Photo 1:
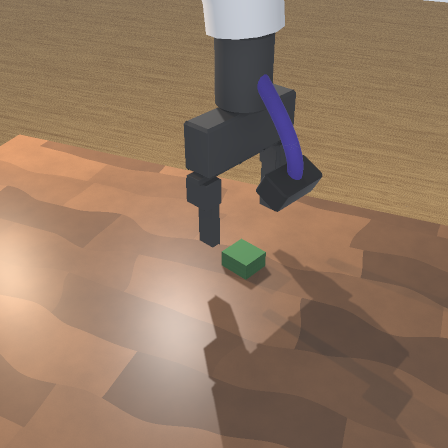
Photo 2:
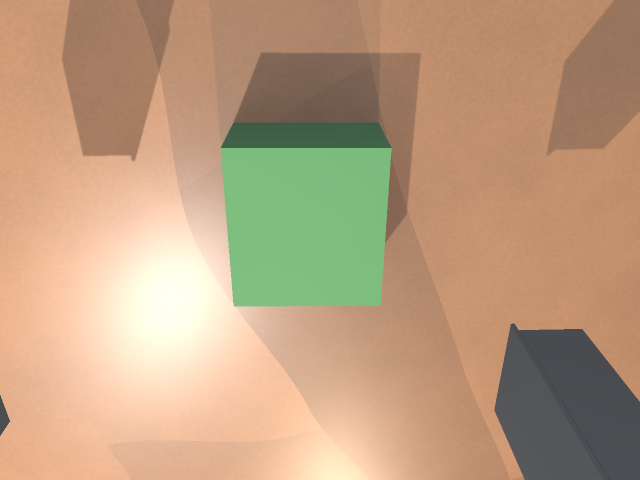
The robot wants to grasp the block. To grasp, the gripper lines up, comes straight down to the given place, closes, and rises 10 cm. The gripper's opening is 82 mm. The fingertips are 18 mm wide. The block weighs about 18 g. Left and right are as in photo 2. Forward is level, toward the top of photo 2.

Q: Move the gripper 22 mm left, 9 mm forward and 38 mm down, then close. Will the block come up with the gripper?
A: No

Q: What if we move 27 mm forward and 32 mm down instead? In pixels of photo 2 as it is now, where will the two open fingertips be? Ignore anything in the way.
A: [44, 158] and [468, 153]
